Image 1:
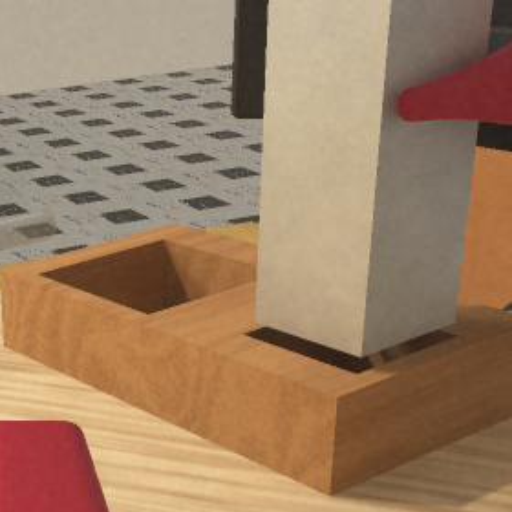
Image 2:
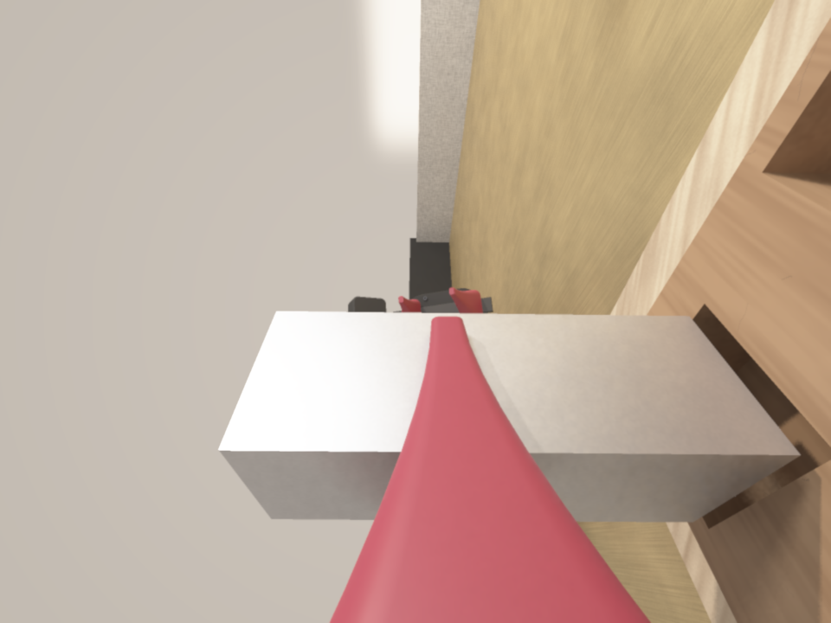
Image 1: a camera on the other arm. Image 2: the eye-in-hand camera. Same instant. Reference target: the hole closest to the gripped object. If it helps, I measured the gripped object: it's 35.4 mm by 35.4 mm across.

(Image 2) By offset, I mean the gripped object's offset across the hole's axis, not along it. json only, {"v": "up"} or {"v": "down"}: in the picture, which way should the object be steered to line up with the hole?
{"v": "up"}
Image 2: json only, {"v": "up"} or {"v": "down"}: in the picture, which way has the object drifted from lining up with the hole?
{"v": "down"}
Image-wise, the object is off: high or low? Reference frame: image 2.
Low
